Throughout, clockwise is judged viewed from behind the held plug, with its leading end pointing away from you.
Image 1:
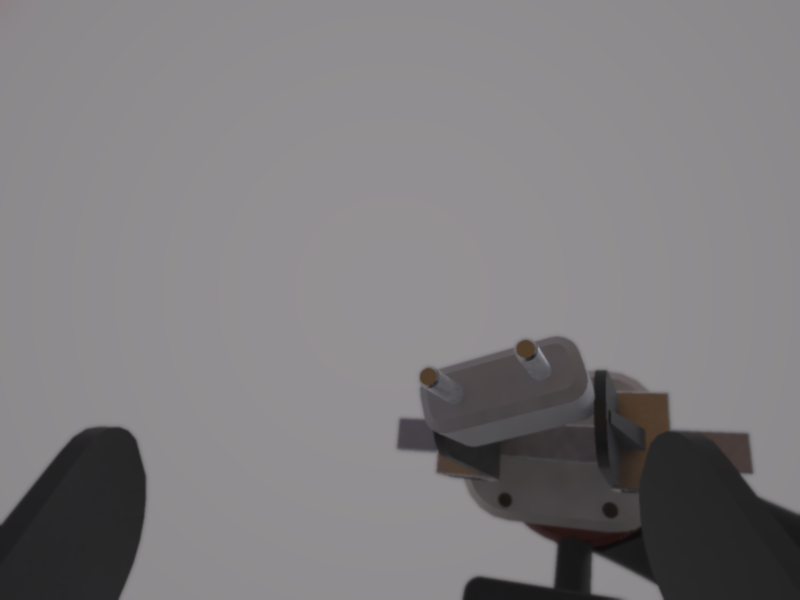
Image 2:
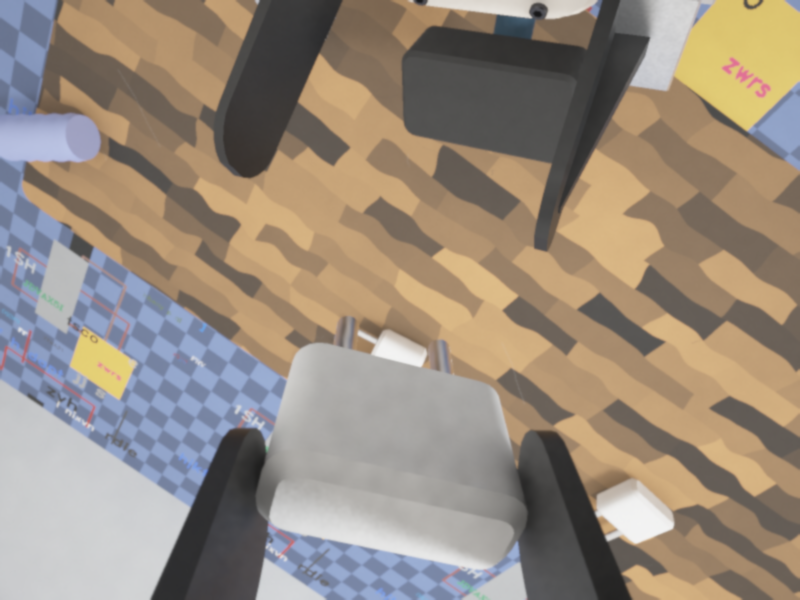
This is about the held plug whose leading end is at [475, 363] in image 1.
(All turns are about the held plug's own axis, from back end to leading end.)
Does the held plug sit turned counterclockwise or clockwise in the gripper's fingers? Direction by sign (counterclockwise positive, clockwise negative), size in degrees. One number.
-16

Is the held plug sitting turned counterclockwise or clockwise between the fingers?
Clockwise
